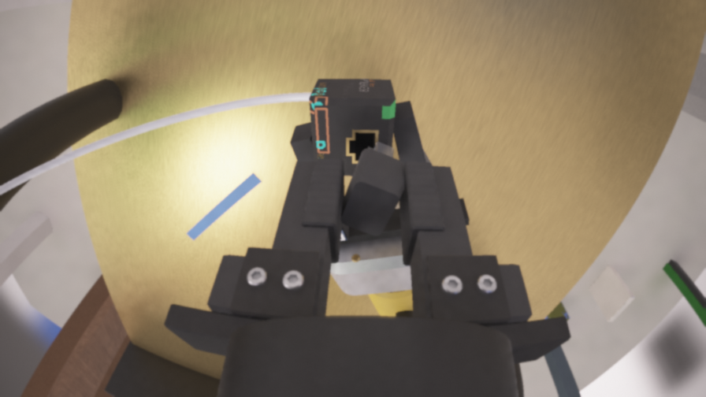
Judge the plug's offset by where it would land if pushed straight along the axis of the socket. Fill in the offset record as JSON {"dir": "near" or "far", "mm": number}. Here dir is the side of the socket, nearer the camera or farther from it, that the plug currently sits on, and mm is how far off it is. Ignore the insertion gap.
{"dir": "far", "mm": 3}
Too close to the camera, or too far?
Too far.
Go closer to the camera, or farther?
Closer.
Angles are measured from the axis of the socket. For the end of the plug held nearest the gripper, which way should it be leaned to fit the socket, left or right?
right
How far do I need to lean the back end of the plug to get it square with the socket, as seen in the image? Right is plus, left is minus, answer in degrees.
7°
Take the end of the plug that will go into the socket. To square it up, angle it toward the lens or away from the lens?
Toward the lens
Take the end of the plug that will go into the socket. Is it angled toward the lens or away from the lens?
Away from the lens
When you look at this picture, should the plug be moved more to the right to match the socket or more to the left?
left
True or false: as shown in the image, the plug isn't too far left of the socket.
True
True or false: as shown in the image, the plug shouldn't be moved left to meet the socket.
False
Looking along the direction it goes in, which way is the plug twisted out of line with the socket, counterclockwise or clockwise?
It's twisted 18° clockwise out of line.
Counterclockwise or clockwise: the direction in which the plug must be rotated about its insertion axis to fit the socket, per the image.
counterclockwise
